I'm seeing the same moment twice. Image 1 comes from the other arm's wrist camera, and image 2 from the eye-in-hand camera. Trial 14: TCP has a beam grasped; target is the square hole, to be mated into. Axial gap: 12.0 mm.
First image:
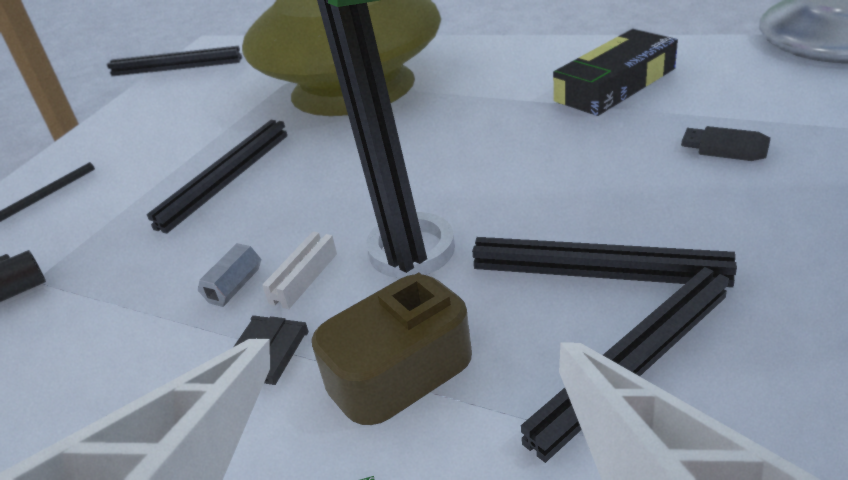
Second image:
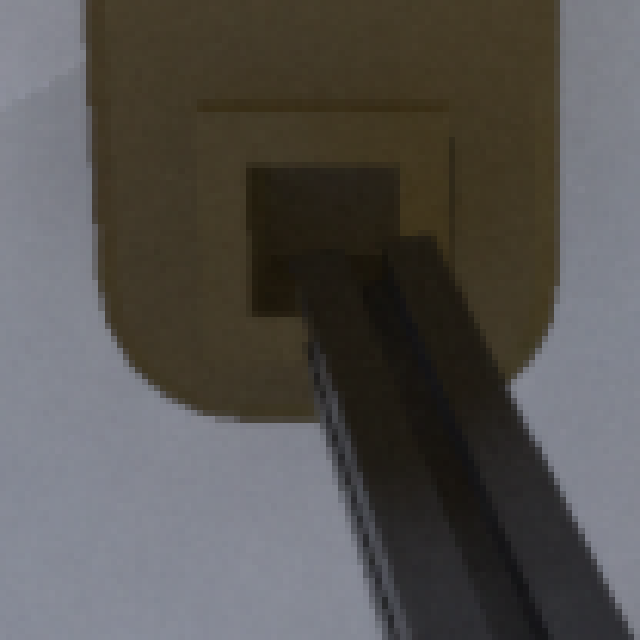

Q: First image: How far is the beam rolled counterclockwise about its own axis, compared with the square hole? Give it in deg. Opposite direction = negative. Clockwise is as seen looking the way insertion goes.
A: 7
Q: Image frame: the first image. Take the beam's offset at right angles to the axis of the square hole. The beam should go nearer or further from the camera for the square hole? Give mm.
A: Nearer, 5 mm.
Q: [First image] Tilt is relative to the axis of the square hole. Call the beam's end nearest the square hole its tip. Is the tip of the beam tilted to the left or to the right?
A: The tip is tilted to the right.
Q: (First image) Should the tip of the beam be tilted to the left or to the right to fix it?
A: The tip should be tilted to the left.
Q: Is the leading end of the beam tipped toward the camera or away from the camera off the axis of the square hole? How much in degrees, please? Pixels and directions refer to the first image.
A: Toward, 7°
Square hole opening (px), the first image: (413, 295)
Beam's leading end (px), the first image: (407, 261)
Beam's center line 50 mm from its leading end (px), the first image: (374, 131)
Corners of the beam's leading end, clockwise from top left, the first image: (388, 264), (409, 251), (427, 259), (406, 273)
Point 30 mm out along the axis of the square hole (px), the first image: (401, 228)
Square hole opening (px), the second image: (324, 240)
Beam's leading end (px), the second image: (371, 313)
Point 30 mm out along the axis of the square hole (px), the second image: (298, 343)
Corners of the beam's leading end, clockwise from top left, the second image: (290, 254), (431, 232), (449, 370), (311, 392)
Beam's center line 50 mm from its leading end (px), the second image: (455, 532)
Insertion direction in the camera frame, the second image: [0.00, -0.39, 0.92]
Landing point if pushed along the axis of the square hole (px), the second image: (377, 273)
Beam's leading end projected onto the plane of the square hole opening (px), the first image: (412, 287)
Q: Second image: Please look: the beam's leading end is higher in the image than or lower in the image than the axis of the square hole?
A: Lower
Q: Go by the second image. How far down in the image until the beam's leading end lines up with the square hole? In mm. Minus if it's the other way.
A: -2
